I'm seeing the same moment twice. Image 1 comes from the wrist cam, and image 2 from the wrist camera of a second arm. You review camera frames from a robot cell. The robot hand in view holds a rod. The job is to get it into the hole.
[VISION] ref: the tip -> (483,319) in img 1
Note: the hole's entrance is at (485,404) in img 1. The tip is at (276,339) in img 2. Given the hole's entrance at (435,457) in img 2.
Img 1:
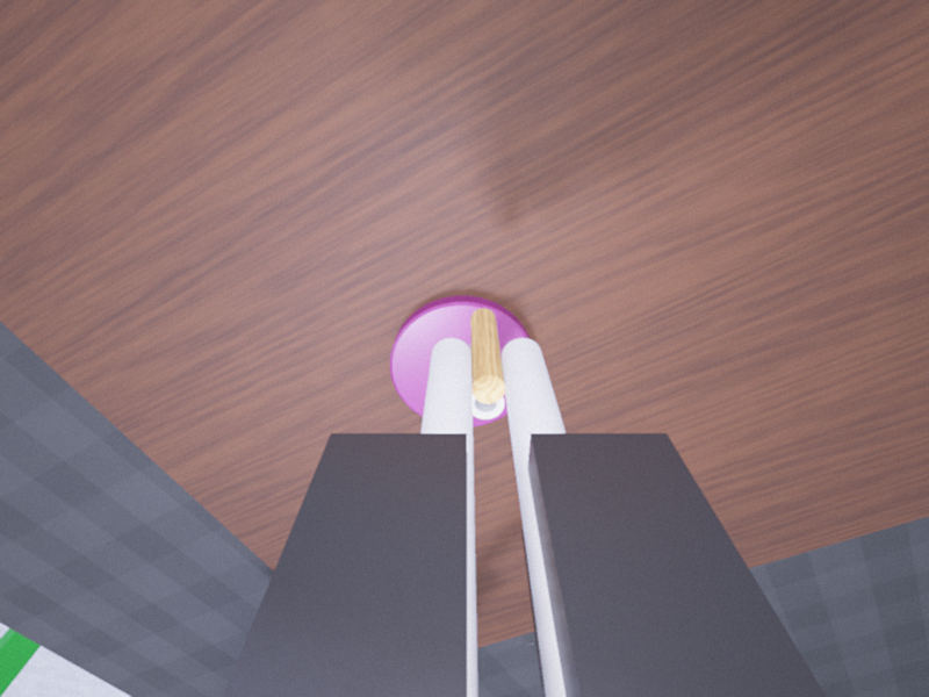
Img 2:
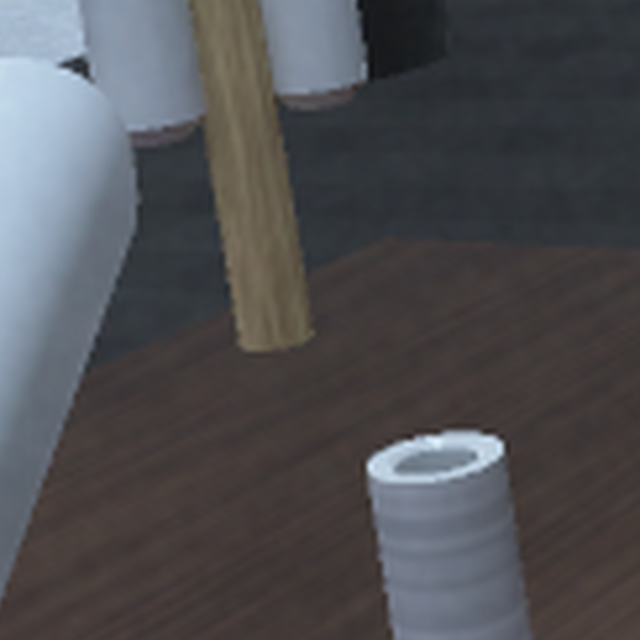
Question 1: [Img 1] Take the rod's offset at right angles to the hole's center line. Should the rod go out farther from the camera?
Yes
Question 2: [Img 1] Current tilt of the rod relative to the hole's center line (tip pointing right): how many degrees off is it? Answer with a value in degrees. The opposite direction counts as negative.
0
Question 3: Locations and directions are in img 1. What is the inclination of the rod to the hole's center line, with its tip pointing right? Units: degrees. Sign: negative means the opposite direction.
0
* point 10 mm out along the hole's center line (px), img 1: (487,424)
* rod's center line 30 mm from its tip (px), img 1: (487,379)
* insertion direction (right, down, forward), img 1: [0.00, -0.48, 0.88]
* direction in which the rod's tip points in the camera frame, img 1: [0.00, -0.48, 0.88]
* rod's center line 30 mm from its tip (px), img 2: (223,17)
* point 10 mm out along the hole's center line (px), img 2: (417,340)
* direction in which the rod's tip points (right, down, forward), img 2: [0.12, 0.97, 0.22]
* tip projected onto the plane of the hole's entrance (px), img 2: (284,382)
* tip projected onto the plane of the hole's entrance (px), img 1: (482,313)
